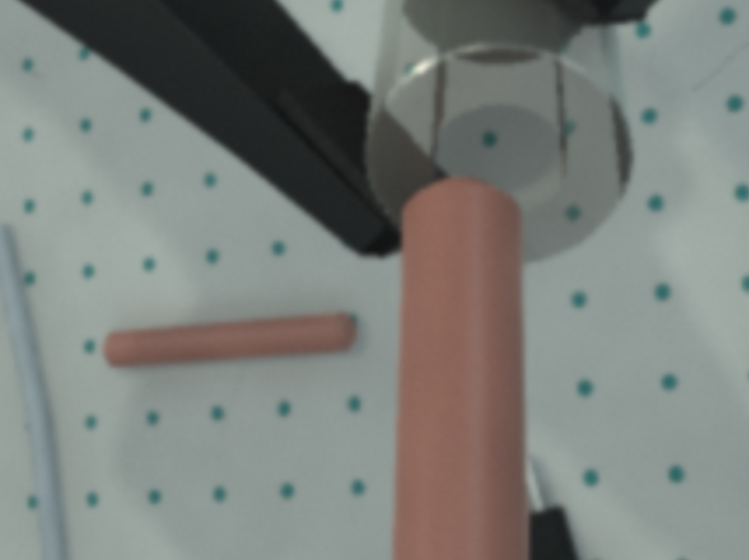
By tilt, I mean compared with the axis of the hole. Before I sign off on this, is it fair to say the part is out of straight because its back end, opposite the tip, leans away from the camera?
Yes
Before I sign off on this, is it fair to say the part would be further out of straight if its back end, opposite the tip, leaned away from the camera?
Yes
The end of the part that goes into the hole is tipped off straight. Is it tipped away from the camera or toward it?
toward
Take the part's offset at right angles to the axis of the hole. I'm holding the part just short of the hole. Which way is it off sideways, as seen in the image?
Left.
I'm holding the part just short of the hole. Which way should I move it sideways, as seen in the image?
Right.
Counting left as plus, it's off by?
3.4 mm
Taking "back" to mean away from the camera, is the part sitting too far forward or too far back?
too far back
